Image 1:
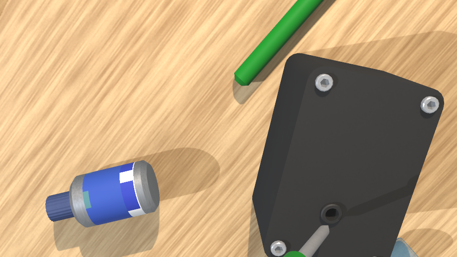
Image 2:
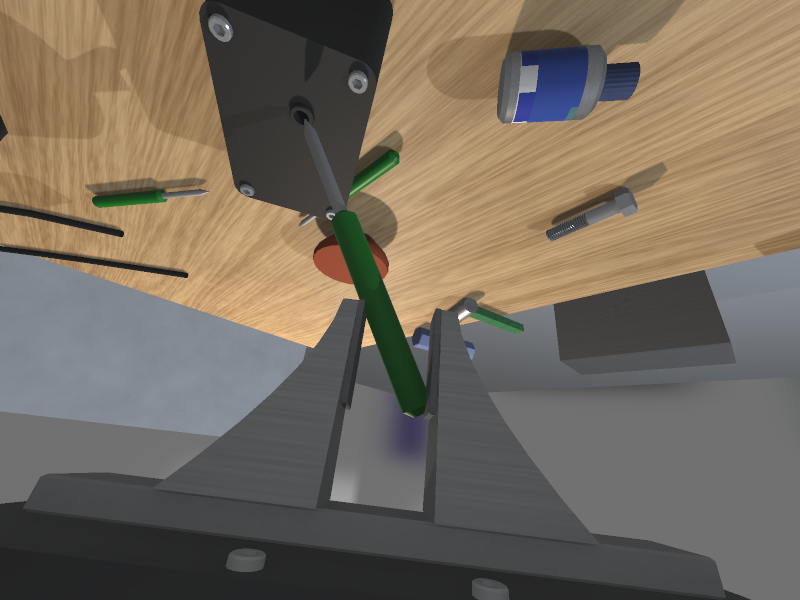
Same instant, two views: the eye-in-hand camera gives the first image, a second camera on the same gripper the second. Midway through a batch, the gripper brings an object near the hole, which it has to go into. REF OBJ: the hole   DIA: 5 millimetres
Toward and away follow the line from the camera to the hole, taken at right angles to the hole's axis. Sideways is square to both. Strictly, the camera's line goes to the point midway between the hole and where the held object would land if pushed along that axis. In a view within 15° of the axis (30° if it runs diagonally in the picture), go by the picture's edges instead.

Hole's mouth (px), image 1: [332, 214]
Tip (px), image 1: [327, 226]
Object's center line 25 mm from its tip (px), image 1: [308, 250]
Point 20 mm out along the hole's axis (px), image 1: [350, 244]
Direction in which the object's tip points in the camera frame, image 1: [0.44, -0.08, 0.89]
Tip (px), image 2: [304, 119]
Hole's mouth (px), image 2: [301, 117]
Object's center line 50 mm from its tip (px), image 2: [358, 257]
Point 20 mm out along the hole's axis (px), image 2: [285, 160]
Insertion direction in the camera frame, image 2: [0.11, -0.89, 0.44]
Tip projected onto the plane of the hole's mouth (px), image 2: [307, 112]
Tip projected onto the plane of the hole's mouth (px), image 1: [324, 220]

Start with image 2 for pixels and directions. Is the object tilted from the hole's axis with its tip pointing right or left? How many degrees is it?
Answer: Left, 30 deg

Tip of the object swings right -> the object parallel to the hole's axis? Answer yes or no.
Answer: Yes

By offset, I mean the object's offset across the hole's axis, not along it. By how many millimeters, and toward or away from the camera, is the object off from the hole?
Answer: 3.3 mm toward the camera.

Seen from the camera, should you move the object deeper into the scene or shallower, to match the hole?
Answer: Deeper
